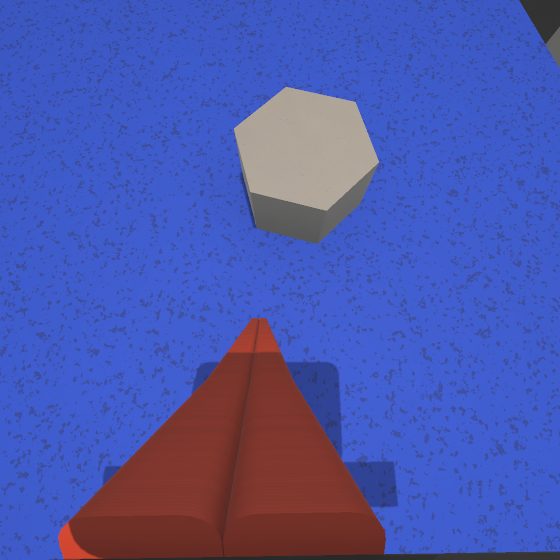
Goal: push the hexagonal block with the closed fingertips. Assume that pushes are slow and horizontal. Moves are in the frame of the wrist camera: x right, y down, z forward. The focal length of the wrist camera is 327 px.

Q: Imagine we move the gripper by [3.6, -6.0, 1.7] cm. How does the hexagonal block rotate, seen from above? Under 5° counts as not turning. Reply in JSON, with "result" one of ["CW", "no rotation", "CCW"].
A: {"result": "CCW"}
